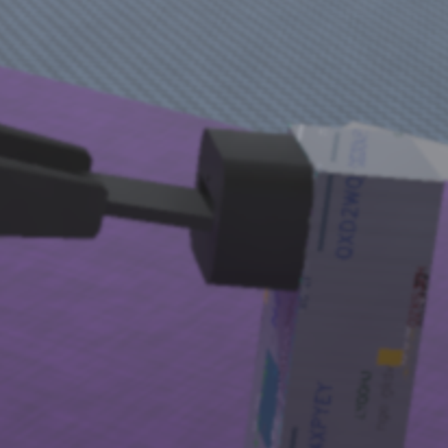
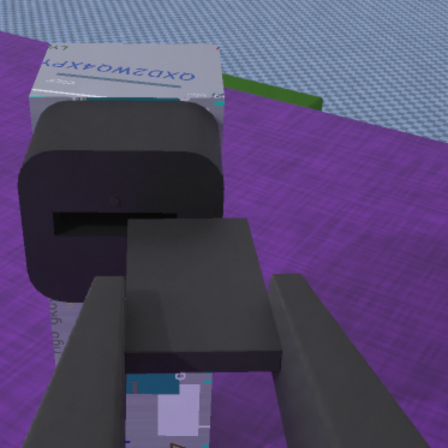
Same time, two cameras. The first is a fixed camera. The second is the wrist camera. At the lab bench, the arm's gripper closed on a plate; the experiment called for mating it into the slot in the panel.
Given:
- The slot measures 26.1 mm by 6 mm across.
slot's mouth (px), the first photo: (206, 197)
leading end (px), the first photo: (204, 210)
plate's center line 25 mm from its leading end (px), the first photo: (118, 196)
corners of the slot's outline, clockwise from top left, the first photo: (200, 173), (214, 202), (212, 222), (198, 192)
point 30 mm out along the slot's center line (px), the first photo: (103, 189)
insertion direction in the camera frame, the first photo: [1.00, 0.08, 0.05]
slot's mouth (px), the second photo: (115, 224)
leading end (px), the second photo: (187, 227)
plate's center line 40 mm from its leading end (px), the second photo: (200, 335)
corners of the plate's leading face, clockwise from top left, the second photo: (127, 218), (246, 217), (245, 236), (128, 237)
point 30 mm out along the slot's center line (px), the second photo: (104, 310)
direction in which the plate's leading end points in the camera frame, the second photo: [-0.03, -0.49, 0.87]
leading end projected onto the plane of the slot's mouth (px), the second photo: (187, 219)
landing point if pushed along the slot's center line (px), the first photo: (215, 210)
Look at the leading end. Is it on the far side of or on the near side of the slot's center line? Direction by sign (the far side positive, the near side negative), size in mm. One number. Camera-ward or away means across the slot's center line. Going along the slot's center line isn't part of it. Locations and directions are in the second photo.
-2.3
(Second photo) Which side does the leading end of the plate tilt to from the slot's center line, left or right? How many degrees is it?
left, 2 deg
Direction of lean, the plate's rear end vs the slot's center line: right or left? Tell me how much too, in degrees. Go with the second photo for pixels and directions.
right, 2 deg
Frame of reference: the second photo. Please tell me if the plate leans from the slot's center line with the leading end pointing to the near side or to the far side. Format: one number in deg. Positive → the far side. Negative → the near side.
+5
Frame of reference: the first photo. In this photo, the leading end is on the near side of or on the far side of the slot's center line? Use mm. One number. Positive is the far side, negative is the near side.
-14.8
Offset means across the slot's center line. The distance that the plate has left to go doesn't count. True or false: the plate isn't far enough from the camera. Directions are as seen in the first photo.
True
